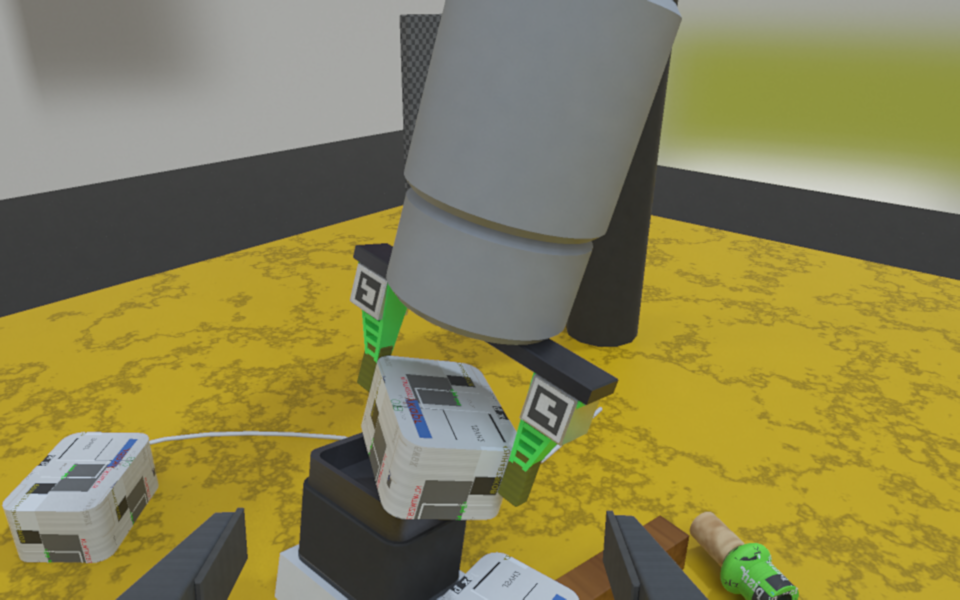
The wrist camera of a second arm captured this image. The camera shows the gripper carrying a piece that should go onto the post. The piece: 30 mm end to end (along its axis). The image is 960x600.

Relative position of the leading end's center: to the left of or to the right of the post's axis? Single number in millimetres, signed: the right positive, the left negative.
14.9

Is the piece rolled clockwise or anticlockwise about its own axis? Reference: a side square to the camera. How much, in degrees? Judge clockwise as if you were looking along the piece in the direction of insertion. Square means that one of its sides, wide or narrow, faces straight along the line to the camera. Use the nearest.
24 degrees anticlockwise

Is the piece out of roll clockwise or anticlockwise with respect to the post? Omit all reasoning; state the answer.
clockwise

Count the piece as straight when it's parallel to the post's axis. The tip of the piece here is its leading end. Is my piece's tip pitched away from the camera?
Yes.

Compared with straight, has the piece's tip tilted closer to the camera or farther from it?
Farther from the camera.

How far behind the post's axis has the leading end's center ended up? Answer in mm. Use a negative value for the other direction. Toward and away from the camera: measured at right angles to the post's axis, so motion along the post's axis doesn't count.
-15.1

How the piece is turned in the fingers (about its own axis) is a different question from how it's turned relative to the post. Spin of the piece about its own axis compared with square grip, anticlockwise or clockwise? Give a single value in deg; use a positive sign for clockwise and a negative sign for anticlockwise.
31
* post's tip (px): (388, 465)
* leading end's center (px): (426, 465)
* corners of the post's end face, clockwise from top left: (304, 452), (378, 426), (473, 478), (400, 515)
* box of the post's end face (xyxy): [304, 426, 473, 515]
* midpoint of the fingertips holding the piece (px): (434, 437)
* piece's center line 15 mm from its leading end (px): (436, 432)
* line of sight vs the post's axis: 61 degrees
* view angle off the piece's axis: 56 degrees
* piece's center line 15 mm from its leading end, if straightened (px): (430, 429)
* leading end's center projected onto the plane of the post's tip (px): (423, 488)
